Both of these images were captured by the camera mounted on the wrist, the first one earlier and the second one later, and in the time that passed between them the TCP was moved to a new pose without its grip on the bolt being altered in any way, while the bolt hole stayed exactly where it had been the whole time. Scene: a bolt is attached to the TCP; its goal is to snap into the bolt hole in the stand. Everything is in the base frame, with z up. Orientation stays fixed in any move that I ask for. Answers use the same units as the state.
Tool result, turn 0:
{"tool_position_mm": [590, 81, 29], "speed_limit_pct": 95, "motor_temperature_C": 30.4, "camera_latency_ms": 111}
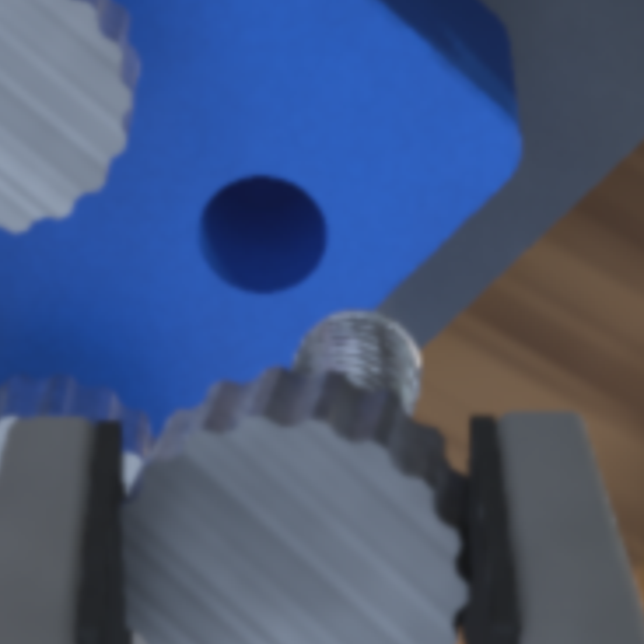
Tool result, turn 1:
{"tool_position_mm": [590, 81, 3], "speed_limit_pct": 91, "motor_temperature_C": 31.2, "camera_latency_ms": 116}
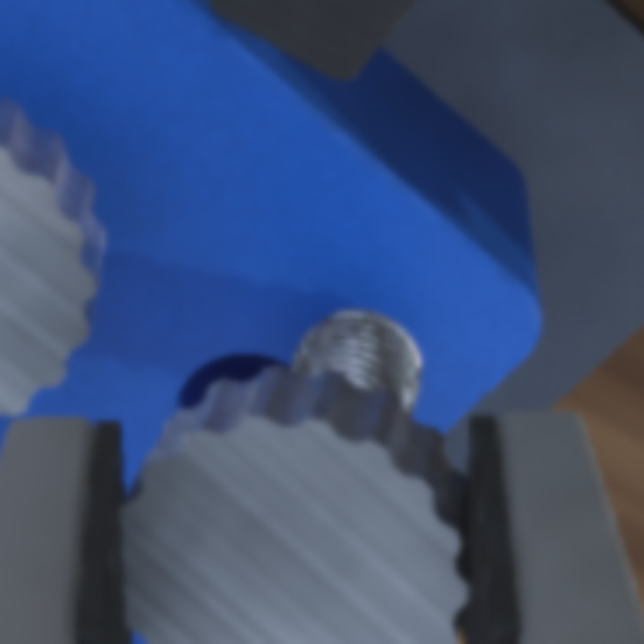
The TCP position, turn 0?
[590, 81, 29]
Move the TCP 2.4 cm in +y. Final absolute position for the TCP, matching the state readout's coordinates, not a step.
[590, 105, 3]
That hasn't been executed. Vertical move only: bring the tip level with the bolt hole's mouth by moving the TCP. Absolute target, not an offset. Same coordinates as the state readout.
[590, 81, 2]
